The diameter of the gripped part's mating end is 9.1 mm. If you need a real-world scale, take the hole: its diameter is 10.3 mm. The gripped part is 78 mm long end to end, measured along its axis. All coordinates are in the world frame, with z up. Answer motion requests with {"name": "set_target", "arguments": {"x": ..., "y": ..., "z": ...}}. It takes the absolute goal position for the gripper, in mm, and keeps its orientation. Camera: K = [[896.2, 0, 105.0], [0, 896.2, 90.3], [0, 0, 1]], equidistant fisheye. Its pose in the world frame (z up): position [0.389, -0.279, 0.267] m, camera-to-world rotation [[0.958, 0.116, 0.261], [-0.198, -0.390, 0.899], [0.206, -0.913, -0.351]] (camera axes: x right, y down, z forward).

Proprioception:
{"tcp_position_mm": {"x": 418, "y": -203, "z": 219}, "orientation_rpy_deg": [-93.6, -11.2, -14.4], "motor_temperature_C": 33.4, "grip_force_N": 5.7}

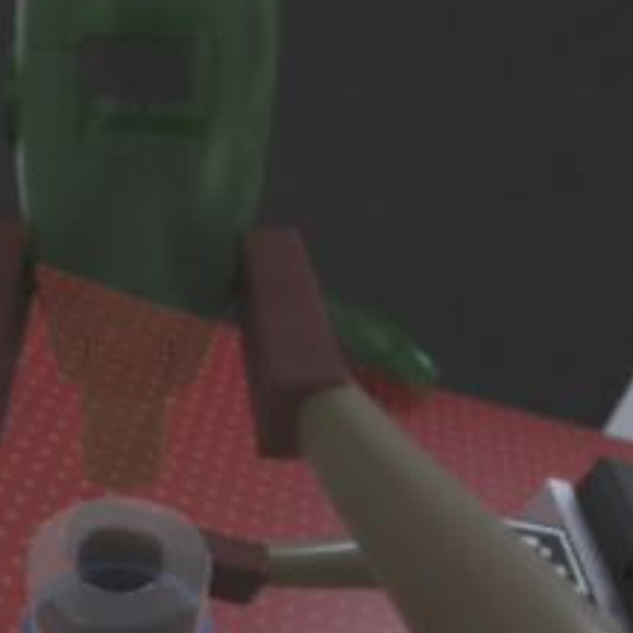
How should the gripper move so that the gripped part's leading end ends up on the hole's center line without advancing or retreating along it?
{"name": "set_target", "arguments": {"x": 417, "y": -207, "z": 219}}

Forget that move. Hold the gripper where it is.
{"name": "set_target", "arguments": {"x": 418, "y": -203, "z": 219}}
